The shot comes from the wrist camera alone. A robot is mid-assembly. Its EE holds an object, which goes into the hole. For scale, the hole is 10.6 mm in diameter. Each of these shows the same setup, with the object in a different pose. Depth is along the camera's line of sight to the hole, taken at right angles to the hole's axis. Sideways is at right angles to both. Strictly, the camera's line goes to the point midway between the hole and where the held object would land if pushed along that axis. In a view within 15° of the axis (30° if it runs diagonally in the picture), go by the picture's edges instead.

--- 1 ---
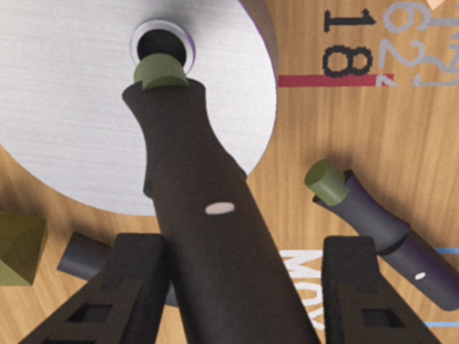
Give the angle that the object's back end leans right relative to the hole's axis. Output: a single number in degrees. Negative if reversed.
18.1
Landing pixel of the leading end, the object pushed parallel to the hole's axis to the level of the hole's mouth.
(169, 53)
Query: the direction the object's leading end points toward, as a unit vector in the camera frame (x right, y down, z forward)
[-0.31, -0.63, 0.71]

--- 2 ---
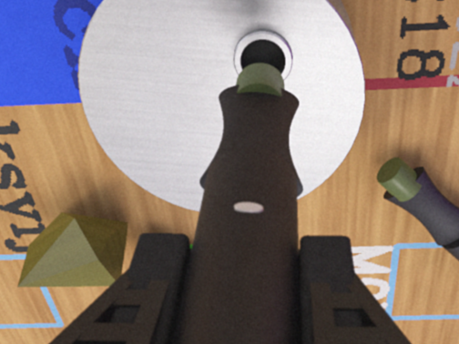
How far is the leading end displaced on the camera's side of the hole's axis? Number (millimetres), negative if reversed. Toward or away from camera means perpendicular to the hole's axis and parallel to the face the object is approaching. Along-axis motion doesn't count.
2.1
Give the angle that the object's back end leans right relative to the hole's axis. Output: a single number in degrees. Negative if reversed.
0.0
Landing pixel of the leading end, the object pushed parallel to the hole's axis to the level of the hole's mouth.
(263, 53)
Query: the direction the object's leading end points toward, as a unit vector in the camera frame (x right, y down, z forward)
[0.02, -0.62, 0.79]

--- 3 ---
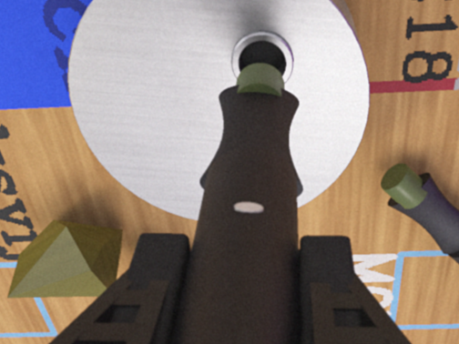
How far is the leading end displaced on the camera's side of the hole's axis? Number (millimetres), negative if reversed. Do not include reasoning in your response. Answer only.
0.0
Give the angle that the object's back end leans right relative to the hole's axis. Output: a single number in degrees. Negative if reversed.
0.0
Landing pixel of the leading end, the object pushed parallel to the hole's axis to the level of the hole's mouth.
(262, 64)
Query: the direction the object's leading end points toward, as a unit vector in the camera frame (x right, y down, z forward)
[0.02, -0.62, 0.79]

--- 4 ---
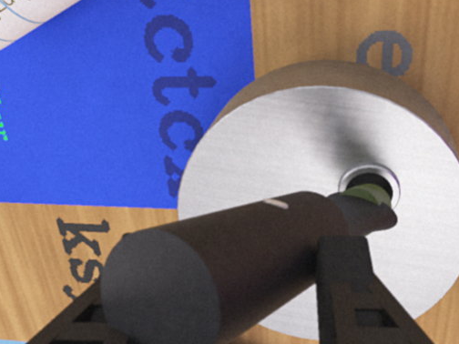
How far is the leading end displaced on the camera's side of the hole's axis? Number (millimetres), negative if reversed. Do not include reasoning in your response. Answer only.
0.0
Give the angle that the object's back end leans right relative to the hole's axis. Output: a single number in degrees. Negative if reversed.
-15.8
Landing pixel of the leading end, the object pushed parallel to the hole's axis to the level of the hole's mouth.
(369, 194)
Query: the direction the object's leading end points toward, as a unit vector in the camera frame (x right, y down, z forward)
[0.44, -0.13, 0.89]

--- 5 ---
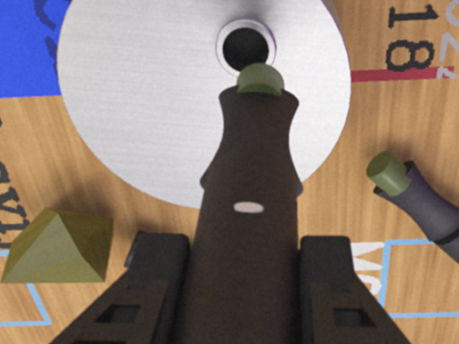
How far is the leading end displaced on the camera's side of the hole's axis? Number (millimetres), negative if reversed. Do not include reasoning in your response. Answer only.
-0.6
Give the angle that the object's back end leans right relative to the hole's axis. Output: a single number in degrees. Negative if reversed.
0.0
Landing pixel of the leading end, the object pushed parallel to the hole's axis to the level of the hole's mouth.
(263, 55)
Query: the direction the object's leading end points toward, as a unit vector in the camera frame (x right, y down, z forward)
[0.02, -0.62, 0.79]

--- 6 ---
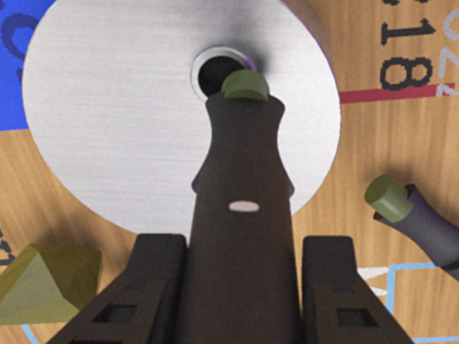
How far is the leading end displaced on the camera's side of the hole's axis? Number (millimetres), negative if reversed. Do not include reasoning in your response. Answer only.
-0.4
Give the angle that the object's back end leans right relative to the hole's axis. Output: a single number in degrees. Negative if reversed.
2.5
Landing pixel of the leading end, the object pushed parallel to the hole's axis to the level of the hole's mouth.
(246, 87)
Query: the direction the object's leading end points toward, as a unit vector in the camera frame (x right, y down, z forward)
[-0.03, -0.59, 0.80]

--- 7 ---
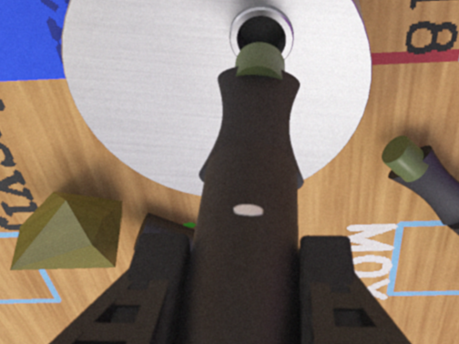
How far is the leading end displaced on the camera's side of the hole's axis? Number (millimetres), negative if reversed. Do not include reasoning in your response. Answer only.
0.0
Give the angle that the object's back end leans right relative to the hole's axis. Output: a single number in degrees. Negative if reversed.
0.0
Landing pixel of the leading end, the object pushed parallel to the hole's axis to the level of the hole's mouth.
(262, 40)
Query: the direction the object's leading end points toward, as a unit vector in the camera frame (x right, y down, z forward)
[0.02, -0.68, 0.73]

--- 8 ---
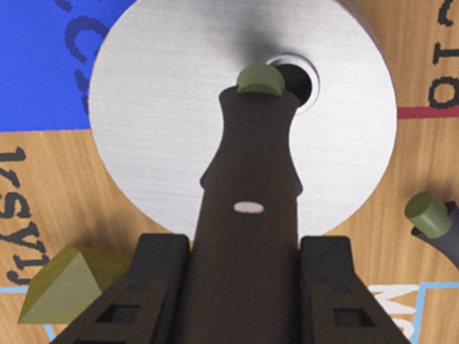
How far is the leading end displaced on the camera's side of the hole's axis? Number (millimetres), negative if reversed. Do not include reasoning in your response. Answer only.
2.0
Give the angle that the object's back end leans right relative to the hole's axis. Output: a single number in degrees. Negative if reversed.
1.5
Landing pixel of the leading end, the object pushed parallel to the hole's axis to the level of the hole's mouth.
(261, 76)
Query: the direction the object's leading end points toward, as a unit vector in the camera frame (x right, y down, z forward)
[0.02, -0.62, 0.79]
